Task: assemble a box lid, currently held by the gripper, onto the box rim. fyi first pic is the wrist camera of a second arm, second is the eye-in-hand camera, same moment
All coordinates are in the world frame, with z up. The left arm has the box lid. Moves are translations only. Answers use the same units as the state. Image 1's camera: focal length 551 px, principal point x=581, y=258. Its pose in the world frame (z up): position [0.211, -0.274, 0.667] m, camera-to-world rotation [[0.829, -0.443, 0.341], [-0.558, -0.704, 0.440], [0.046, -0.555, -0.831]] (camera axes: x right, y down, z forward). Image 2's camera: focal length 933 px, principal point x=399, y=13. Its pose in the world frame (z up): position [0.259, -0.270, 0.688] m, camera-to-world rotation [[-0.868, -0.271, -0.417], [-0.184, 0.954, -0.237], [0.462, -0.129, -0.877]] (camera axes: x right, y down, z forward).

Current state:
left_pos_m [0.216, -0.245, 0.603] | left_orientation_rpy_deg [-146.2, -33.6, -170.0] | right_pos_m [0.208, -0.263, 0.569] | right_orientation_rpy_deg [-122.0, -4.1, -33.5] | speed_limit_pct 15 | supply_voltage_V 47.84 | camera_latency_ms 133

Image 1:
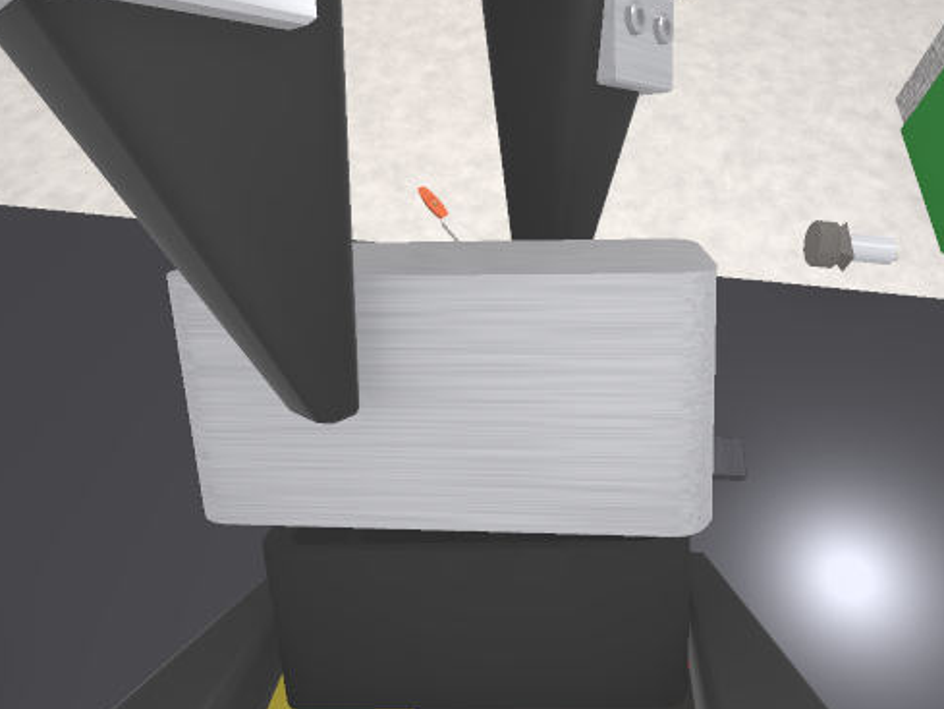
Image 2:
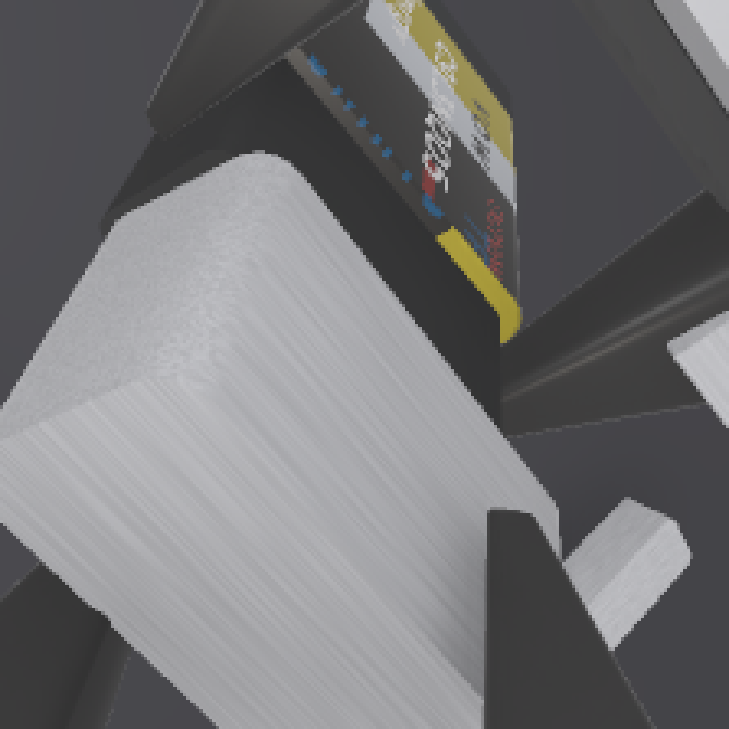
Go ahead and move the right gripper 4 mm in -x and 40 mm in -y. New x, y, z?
[0.204, -0.303, 0.569]
